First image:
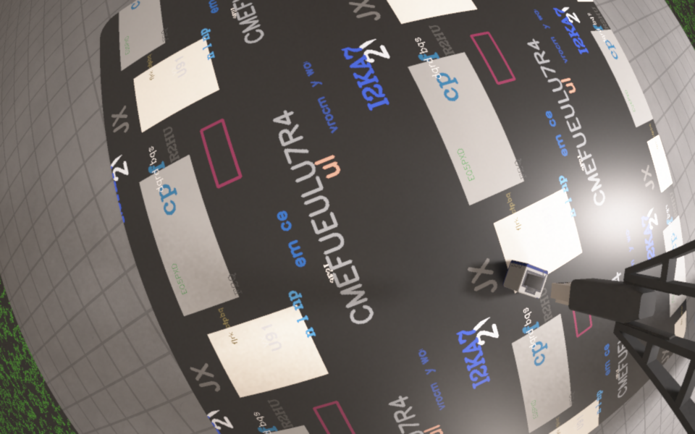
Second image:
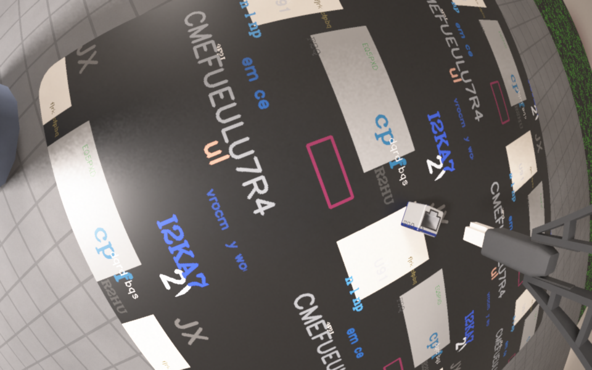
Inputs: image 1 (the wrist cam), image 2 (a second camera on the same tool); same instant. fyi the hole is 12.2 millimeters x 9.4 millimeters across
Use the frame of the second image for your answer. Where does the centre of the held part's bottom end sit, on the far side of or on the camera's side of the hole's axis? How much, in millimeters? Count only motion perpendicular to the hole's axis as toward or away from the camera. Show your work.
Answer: The second image: tip at (471, 232), hole at (431, 221)
The first image: tip at (560, 289), hole at (533, 281)
Let g be the gap along the axis, d the offset away from the second image's camera, and s the offset downward in the second image
s ≈ 0.1 mm
In the second image it looks 22.9 mm out along the axis: 0.68 g + 0.73 d = 22.9
In the first image it looks 13.4 mm out along the axis: 0.6 g - 0.8 d - 0.04 s = 13.4
Solving: g = 28.6 mm, d = 4.7 mm
Answer: 4.7 mm to the far side
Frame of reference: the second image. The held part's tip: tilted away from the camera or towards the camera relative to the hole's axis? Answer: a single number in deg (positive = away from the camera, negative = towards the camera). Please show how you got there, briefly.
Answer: Tip at (471, 232)
50 mm back along its center line: (552, 264)
If it were straight, that would be at (555, 255)
The difference has a component of 0.6 px towards the camera
At about 0.7 px/mm, that's 0.6 / 0.7 = 0.9 mm
Its tail end leans asin(0.9 / 50) = 1° that way, so its tip points away from the camera
Answer: 1
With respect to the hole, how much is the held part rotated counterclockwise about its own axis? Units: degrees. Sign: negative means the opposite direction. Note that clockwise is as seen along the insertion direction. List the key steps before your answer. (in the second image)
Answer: Across its tip, its midline runs from (469, 240) to (472, 224)
Matched to the hole, that would run from (468, 240) to (474, 224)
So it's rolled about 16° counterclockwise
Answer: 16
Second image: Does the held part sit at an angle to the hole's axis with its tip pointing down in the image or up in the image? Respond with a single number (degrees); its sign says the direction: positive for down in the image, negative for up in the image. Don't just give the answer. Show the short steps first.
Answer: Tip at (471, 232)
50 mm back along its center line: (552, 264)
If it were straight, that would be at (555, 255)
The difference has a component of 9.5 px down in the image
At about 2.61 px/mm, that's 9.5 / 2.61 = 3.6 mm
Its tail end leans asin(3.6 / 50) = 4° that way, so its tip points up in the image
Answer: -4
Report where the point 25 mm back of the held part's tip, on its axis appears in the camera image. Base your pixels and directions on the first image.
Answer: (598, 296)
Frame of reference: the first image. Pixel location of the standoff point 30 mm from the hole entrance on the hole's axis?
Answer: (568, 292)
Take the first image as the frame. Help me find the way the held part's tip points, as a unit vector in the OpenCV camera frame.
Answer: [-0.04, 0.08, 1.00]
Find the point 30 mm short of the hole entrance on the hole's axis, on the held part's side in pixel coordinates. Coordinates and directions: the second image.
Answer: (468, 231)
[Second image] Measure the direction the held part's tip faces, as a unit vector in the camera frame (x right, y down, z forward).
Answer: [-0.17, -0.12, 0.98]
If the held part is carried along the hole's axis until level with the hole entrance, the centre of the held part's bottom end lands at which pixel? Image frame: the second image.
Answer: (436, 223)
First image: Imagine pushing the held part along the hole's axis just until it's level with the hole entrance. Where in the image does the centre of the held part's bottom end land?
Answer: (527, 279)
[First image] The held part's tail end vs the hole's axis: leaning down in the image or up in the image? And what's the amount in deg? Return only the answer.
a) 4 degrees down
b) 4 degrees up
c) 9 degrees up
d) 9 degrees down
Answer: b
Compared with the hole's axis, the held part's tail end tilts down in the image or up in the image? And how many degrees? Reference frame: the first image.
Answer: 4 degrees up
